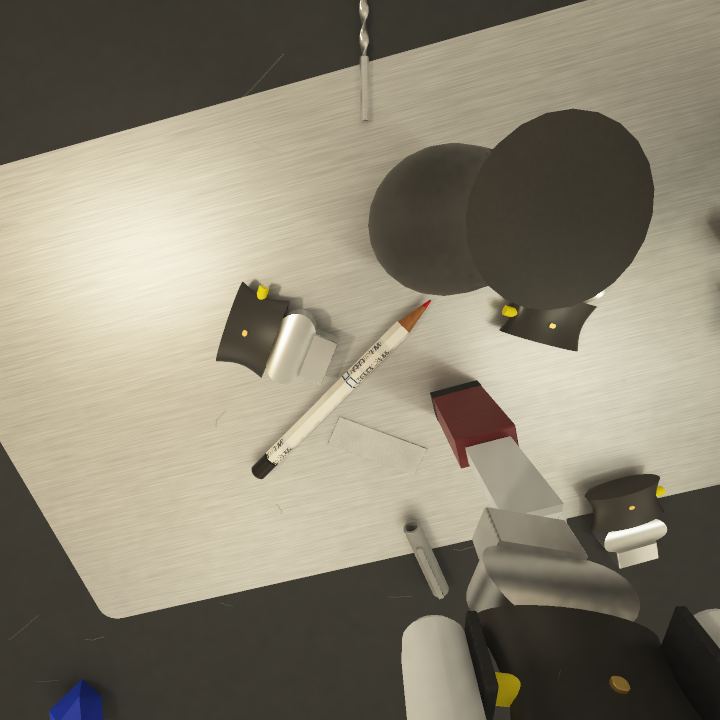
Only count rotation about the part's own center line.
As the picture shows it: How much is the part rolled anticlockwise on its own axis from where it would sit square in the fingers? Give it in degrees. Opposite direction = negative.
-13
